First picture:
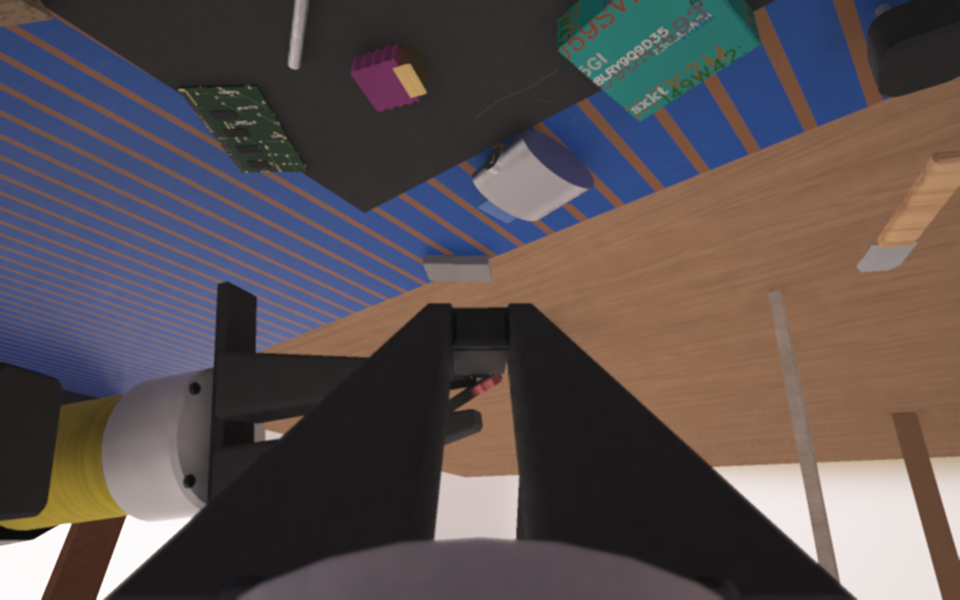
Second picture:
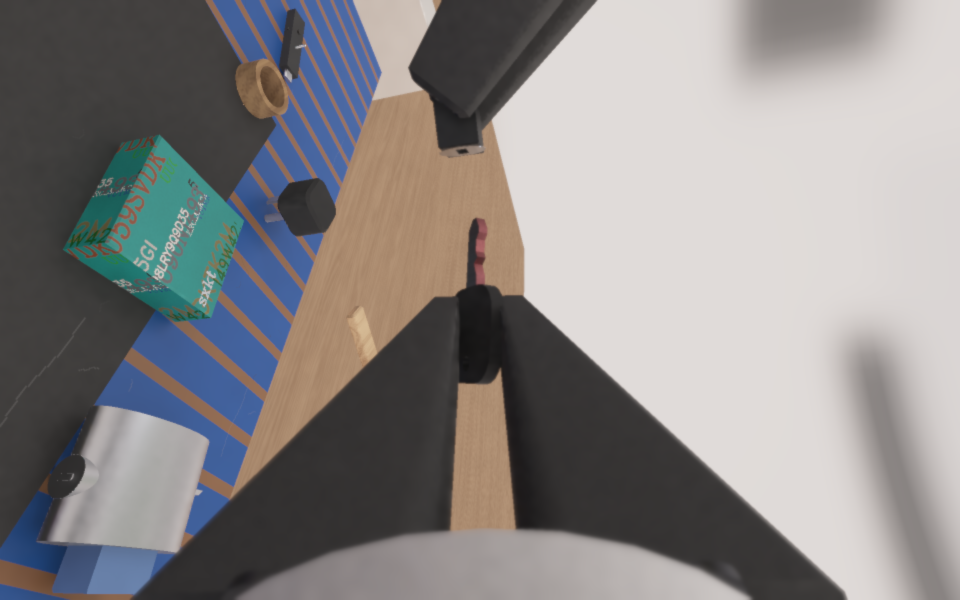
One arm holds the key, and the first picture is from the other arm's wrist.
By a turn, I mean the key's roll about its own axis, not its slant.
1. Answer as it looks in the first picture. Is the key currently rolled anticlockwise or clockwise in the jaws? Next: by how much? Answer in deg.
28 deg anticlockwise
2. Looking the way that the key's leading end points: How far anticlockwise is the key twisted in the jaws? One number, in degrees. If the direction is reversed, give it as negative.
-28
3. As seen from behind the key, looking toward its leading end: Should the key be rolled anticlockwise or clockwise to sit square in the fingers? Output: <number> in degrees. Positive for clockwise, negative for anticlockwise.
-28
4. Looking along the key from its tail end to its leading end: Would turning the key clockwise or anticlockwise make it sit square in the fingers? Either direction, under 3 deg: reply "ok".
anticlockwise
